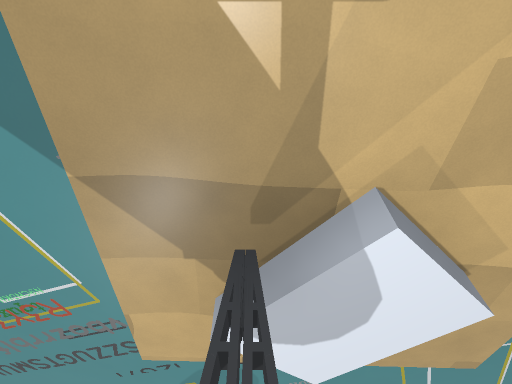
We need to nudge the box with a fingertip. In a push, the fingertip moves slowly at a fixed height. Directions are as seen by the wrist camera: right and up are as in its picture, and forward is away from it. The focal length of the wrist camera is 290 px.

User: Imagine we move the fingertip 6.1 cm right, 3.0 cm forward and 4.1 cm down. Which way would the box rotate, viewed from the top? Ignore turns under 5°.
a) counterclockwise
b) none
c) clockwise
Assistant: b

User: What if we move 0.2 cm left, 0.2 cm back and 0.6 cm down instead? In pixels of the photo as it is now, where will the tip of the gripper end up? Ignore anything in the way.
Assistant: [239, 271]

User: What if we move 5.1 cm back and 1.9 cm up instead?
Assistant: [239, 231]

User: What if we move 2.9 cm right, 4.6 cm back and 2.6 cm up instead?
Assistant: [332, 206]
